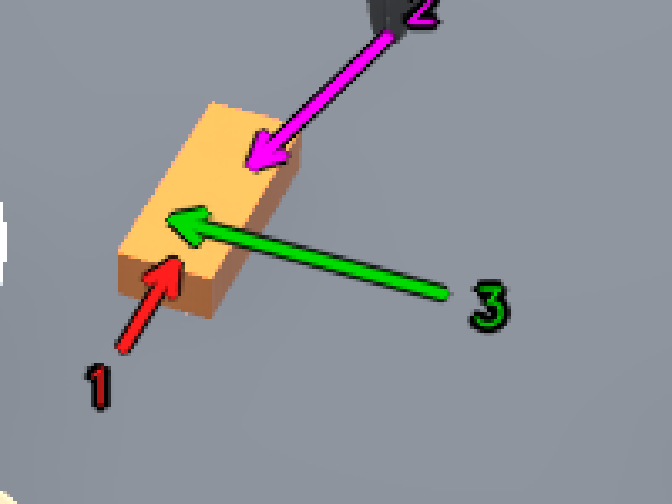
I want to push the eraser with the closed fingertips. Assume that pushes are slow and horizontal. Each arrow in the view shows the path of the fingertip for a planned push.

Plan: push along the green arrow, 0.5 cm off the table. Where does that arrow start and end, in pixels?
From [443, 294] to [174, 220]

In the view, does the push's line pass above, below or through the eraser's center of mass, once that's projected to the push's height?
Below it

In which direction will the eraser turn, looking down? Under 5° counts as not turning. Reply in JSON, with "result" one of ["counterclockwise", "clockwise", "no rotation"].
{"result": "clockwise"}
